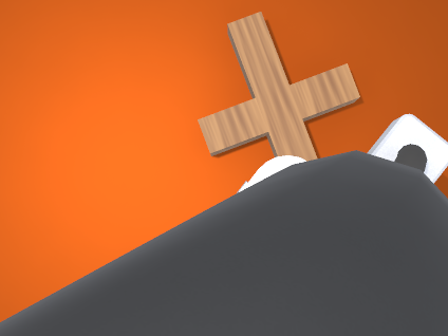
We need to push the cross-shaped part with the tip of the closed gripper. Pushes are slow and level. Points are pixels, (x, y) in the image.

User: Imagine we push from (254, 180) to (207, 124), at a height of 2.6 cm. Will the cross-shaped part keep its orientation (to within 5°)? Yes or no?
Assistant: No
